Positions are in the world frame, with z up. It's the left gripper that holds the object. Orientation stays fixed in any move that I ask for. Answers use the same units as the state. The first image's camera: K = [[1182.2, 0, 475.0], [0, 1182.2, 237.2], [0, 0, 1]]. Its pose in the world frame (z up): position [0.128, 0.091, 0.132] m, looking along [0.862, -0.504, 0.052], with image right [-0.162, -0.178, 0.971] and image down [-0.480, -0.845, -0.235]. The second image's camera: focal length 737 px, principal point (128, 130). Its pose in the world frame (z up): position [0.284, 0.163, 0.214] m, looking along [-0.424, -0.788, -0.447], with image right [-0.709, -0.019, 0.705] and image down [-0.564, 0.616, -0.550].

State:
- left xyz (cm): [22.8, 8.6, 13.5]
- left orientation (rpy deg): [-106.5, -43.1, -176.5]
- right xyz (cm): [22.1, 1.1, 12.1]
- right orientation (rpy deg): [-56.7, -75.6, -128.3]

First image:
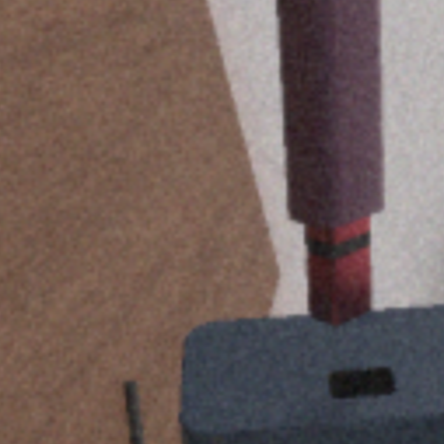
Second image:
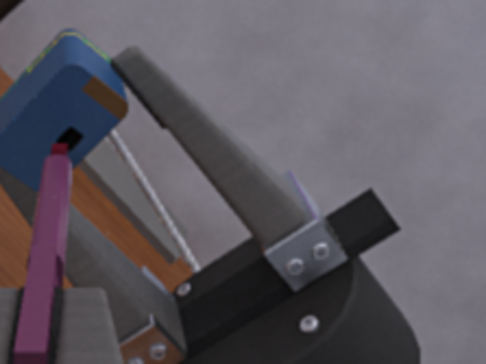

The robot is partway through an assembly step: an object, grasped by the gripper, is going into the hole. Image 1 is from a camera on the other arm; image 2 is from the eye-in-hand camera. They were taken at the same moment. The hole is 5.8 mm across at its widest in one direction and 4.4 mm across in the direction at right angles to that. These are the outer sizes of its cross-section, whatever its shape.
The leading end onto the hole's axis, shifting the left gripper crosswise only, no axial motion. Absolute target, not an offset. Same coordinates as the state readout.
[22.6, 8.6, 13.7]
